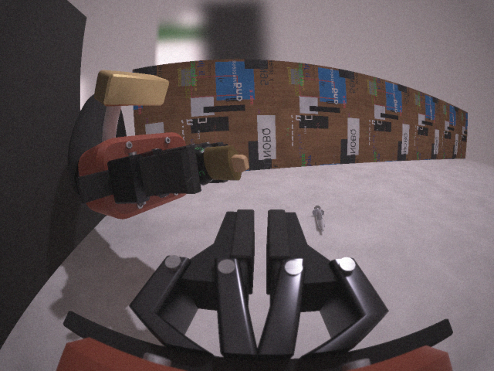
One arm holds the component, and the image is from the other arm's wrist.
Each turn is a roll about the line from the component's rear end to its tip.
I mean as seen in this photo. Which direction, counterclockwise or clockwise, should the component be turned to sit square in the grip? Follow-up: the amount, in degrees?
17 degrees clockwise
